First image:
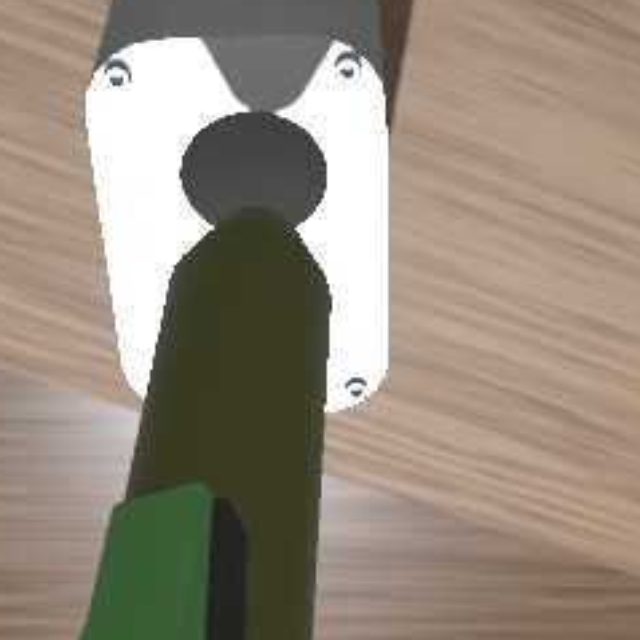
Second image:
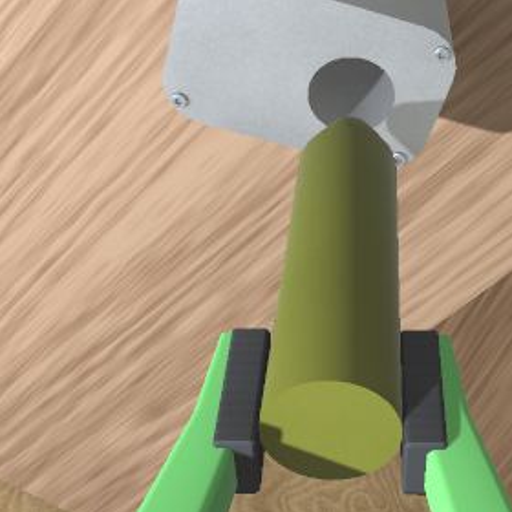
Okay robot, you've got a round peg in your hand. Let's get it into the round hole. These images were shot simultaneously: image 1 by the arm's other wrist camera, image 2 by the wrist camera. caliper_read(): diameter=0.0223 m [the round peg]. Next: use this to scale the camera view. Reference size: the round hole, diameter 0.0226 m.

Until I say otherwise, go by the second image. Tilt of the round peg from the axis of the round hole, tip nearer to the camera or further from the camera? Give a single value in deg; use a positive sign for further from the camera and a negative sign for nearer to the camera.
+3

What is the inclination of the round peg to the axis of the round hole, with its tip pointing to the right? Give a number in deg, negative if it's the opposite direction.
+1

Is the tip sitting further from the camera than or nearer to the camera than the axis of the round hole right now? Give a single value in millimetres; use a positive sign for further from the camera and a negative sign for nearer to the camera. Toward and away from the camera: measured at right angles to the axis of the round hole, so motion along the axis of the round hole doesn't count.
+1
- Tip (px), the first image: (257, 240)
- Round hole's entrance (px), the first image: (254, 176)
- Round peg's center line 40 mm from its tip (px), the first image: (231, 433)
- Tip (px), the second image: (349, 138)
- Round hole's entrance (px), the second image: (351, 96)
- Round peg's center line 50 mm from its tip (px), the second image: (341, 270)
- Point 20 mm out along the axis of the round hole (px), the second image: (349, 138)
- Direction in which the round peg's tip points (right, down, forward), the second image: [0.02, -0.52, 0.85]
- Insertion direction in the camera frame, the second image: [0.01, -0.56, 0.83]
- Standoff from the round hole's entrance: 18 mm
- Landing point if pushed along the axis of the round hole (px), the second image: (351, 99)
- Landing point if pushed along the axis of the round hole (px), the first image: (261, 174)
